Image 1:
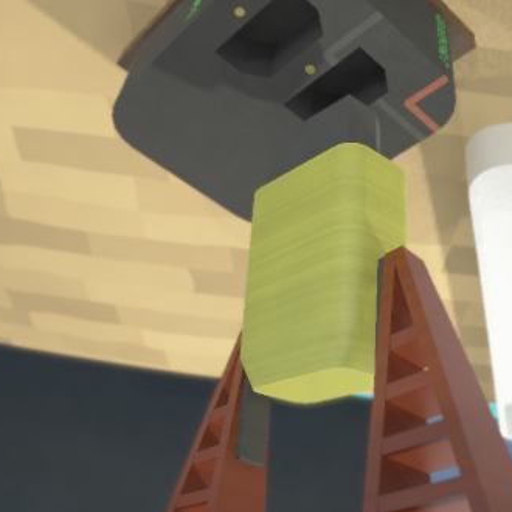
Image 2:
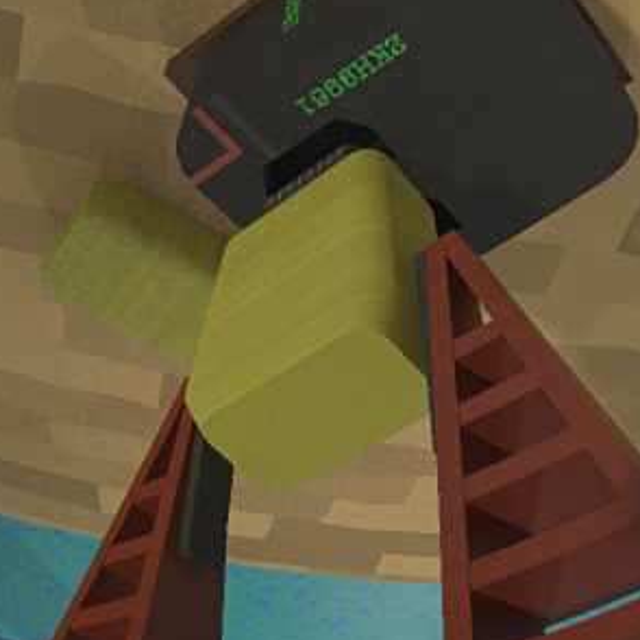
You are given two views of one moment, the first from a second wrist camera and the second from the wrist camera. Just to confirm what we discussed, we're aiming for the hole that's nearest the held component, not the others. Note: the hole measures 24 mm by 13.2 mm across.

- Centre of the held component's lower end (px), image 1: (330, 131)
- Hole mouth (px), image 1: (340, 94)
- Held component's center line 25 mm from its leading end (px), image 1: (325, 236)
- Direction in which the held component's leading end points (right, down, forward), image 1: [0.00, -0.88, 0.48]
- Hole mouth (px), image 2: (321, 168)
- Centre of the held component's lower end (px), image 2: (330, 199)
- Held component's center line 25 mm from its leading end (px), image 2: (325, 278)
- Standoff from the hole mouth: 11 mm
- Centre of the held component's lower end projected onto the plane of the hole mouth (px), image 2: (331, 161)
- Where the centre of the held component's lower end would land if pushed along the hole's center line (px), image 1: (333, 99)
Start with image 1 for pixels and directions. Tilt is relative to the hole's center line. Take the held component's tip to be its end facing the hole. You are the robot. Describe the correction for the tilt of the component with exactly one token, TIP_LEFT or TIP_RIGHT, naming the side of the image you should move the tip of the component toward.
TIP_RIGHT
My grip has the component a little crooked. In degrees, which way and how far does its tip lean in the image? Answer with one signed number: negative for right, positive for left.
3°
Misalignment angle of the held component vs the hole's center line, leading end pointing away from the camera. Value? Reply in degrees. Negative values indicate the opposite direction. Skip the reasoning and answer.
-11
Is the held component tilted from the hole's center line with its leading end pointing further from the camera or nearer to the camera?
Nearer
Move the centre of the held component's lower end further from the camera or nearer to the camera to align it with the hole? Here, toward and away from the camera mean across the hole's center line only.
Nearer
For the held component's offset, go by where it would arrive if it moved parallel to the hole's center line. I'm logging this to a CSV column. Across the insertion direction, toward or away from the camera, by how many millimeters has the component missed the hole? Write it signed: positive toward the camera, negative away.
-2
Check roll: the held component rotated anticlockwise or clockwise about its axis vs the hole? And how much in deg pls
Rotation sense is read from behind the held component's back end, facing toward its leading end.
0°
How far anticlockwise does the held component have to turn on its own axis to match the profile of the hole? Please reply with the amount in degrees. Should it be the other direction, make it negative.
0
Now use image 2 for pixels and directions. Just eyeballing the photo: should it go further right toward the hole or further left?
It should go further left.
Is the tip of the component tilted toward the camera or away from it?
away
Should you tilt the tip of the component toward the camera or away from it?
toward
